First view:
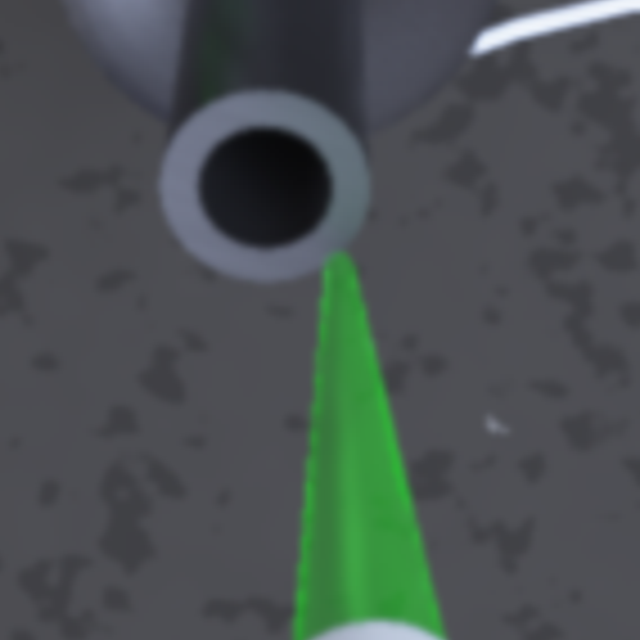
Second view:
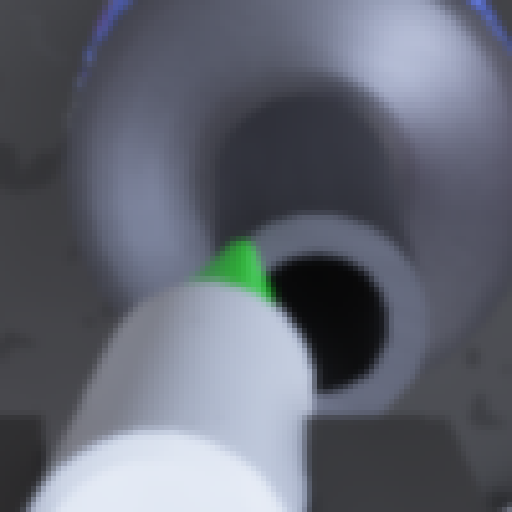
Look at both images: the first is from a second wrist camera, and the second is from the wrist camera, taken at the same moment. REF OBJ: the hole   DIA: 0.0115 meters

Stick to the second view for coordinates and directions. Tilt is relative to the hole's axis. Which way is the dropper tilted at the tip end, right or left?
Right
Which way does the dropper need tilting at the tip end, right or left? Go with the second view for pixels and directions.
Left
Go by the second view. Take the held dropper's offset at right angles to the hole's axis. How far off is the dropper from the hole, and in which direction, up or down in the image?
6 mm up
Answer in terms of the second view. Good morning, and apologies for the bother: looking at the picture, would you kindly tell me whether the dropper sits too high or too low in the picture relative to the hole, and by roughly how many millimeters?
Too high, by 6 mm
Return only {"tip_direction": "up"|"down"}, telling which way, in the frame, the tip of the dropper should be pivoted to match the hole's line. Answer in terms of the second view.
{"tip_direction": "up"}
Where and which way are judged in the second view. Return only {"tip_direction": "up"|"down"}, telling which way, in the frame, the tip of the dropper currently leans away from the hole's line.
{"tip_direction": "down"}
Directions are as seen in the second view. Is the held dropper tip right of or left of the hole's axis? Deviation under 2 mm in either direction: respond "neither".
Left
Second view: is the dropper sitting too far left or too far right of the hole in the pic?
too far left
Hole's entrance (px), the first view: [265, 188]
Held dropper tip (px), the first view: [338, 263]
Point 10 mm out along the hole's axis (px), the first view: [262, 240]
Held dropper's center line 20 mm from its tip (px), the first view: [349, 397]
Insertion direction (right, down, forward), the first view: [-0.03, -0.47, 0.88]
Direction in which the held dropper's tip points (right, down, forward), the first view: [-0.06, -0.54, 0.84]
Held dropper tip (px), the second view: [241, 254]
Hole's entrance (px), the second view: [317, 323]
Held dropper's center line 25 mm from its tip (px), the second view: [227, 306]
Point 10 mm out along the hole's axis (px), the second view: [320, 356]
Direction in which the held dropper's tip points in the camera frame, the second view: [0.06, 0.04, 1.00]
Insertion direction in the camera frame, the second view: [0.03, -0.04, 1.00]
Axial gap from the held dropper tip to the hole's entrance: 0.2 cm
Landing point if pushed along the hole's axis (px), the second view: [241, 247]
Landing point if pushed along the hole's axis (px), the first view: [338, 251]
